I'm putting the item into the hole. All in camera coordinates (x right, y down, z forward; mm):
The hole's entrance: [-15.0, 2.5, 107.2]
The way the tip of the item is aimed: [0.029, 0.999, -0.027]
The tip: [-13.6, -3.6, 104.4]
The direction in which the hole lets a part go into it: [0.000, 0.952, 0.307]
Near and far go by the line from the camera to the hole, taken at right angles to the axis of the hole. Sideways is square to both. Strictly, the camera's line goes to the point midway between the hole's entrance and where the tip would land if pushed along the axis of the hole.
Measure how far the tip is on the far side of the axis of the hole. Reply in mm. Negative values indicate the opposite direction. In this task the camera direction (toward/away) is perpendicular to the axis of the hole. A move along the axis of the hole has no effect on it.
-0.9
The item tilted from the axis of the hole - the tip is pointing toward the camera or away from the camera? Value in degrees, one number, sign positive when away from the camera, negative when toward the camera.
-19
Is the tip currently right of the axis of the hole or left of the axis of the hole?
Right
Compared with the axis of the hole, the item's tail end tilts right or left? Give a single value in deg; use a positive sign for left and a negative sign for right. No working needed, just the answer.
-1
